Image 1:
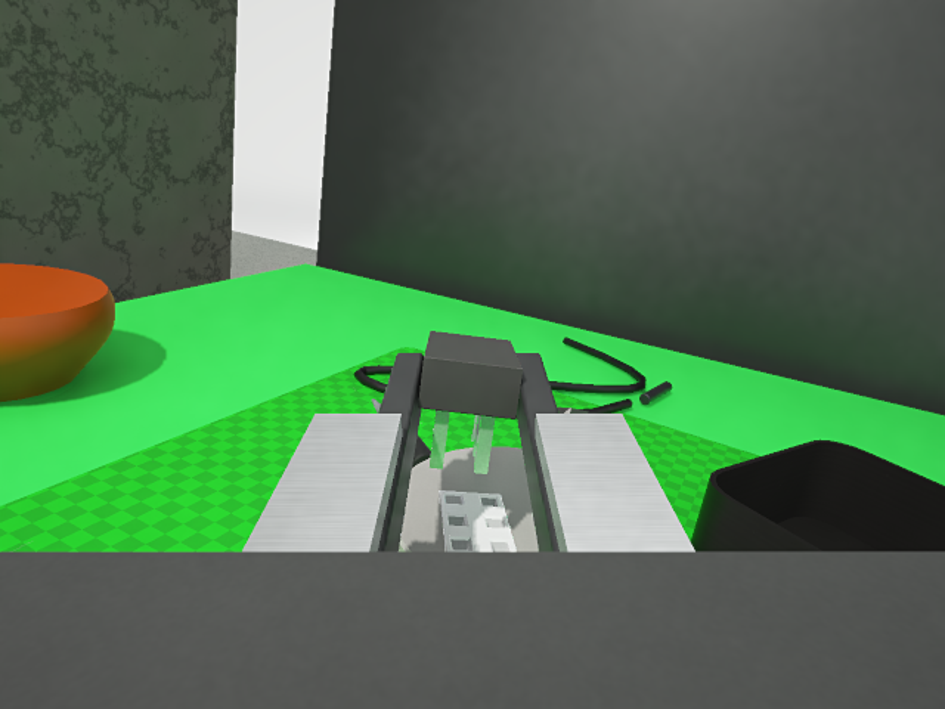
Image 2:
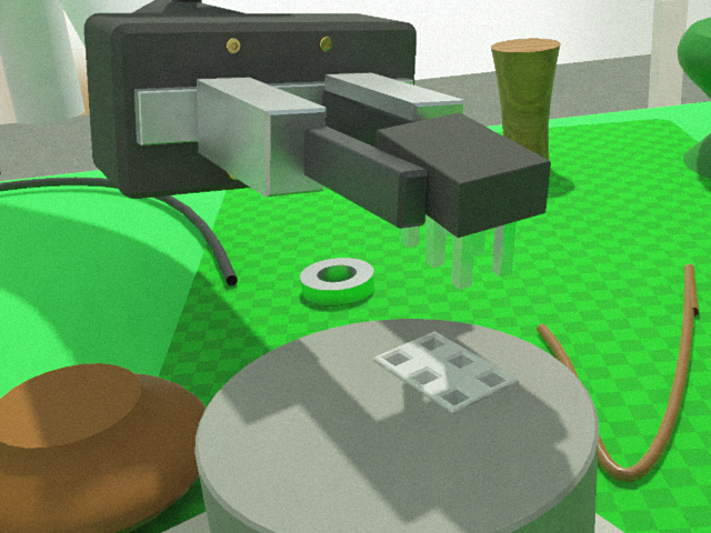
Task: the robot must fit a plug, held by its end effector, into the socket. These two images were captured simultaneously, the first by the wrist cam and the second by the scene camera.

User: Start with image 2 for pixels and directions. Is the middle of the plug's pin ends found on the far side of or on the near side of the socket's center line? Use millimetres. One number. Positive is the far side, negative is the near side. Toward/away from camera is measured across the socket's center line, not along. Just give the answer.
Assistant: +10.7

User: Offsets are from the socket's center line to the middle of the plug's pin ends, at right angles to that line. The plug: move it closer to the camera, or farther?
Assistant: Closer

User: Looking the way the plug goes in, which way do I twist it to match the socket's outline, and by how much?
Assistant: Counterclockwise, 6°

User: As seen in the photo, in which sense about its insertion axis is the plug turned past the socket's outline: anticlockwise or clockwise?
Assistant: clockwise

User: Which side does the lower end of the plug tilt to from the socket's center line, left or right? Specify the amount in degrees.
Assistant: left, 4°

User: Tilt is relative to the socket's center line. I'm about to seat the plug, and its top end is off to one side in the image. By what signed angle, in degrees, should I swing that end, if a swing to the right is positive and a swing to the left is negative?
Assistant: -4°

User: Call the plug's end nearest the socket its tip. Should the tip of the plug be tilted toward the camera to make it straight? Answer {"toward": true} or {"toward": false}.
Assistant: {"toward": true}
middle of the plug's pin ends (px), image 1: [458, 452]
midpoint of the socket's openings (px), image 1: [476, 520]
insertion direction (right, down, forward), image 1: [-0.14, 0.94, 0.31]
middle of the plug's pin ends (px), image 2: [454, 257]
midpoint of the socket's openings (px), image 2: [443, 367]
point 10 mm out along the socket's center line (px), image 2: [441, 333]
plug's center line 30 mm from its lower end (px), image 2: [459, 148]
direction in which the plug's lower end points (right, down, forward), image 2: [0.01, 0.86, 0.50]
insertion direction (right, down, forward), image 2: [0.08, 0.90, 0.42]
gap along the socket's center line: 26.2 mm
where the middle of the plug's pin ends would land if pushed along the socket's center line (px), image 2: [458, 345]
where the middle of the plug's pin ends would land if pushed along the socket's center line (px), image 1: [446, 529]

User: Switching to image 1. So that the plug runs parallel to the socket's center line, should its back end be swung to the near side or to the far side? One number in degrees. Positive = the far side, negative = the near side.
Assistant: -7

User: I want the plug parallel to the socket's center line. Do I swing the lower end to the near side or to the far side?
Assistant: far side
